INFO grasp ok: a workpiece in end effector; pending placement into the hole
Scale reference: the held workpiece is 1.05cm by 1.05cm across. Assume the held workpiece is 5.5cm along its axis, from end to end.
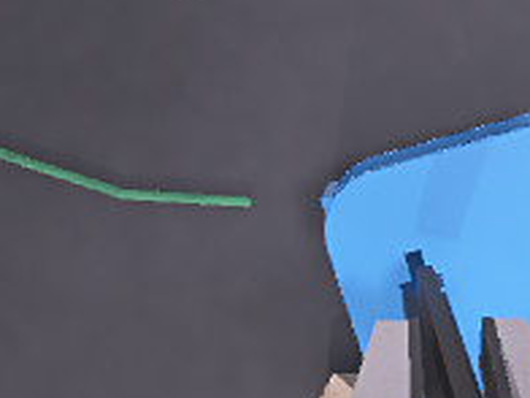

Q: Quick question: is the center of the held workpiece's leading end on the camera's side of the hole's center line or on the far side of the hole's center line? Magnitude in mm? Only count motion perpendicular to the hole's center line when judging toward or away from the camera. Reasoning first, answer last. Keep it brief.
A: Leading end at [423, 285], hole at [418, 272]
Gap along the axis ≈ 8.4 mm
Pushed straight in, it lands at [421, 274]
Its miss has a component of 3.5 px away from the camera
Scale that way ≈ 3.88 px/mm
Offset = 3.5 / 3.88 = 0.9 mm
Answer: 0.9 mm to the far side
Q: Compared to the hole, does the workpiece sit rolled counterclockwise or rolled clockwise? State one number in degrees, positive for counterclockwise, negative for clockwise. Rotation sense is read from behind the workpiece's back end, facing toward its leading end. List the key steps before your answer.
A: Across its leading end, its midline runs from [401, 286] to [445, 284]
Matched to the hole, that would run from [402, 291] to [445, 279]
So it's rolled about 15° clockwise
Answer: -15
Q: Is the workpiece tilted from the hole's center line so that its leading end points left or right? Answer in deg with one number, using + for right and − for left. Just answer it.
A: -3
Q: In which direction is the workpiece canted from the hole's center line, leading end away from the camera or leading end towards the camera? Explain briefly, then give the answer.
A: If it were straight, the workpiece would be seen about 18° from end-on
It's seen about 31° from end-on
Its back end leans 31 - 18 = 13° away from the camera, so its leading end points towards the camera
Answer: Towards
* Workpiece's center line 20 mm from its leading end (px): [438, 333]
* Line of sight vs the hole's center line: 17 deg
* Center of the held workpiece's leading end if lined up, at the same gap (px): [420, 282]
